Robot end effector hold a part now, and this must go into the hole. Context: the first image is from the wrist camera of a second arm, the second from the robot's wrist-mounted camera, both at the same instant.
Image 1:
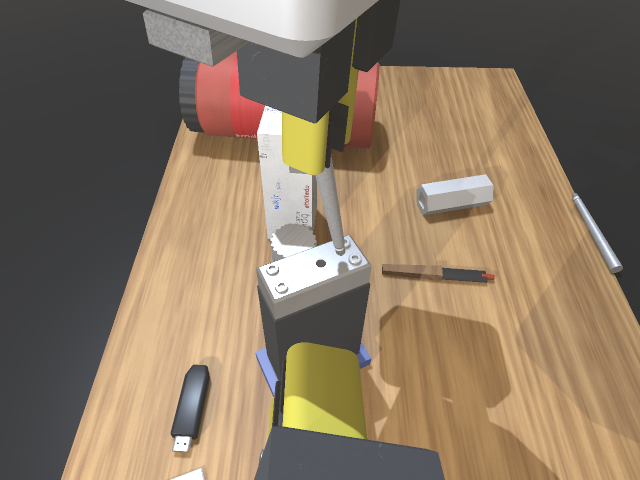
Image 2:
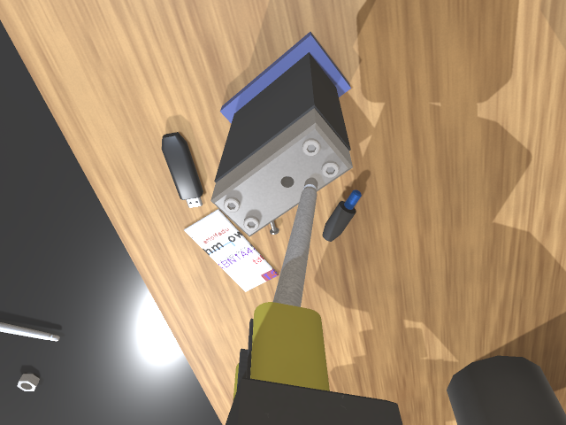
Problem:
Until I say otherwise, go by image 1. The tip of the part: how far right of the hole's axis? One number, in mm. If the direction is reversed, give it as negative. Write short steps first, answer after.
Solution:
Tip at (341, 253), hole at (320, 263)
Gap along the axis ≈ 5.0 mm
Pushed straight in, it lands at (340, 260)
Its miss has a component of 19.4 px right
Scale that way ≈ 2.39 px/mm
Offset = 19.4 / 2.39 = 8.1 mm
Answer: 8.1

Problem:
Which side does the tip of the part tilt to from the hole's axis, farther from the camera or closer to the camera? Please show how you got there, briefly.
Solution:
Tip at (341, 253)
30 mm back along its center line: (331, 205)
If it were straight, that would be at (345, 201)
The difference has a component of 4.5 px closer to the camera
At about 1.94 px/mm, that's 4.5 / 1.94 = 2.3 mm
Its back end leans asin(2.3 / 30) = 4° that way, so its tip points farther from the camera
Answer: Farther

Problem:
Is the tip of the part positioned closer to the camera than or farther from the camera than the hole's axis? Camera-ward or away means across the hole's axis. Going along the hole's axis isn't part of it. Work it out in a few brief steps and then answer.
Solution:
Image 1: tip at (341, 253), hole at (320, 263)
Image 2: tip at (312, 180), hole at (287, 181)
Let g be the gap along the axis, d the offset away from image 1's camera, and s the offset to the right in image 1
s ≈ 8.1 mm
In image 1 it looks 4.4 mm out along the axis: 0.62 g + 0.79 d - 0.03 s = 4.4
In image 2 it looks -0.5 mm out along the axis: 0.5 g - 0.85 d - 0.17 s = -0.5
Solving: g = 5.0 mm, d = 1.9 mm
Answer: Farther
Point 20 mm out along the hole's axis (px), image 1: (321, 231)
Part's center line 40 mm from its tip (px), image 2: (292, 278)
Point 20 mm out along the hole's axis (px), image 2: (286, 217)
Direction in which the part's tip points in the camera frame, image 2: [0.17, -0.64, 0.75]
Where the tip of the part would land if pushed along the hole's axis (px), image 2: (311, 172)

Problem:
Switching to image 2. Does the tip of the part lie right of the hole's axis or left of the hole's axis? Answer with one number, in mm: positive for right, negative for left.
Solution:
7.8

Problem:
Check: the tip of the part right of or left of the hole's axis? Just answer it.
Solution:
Right
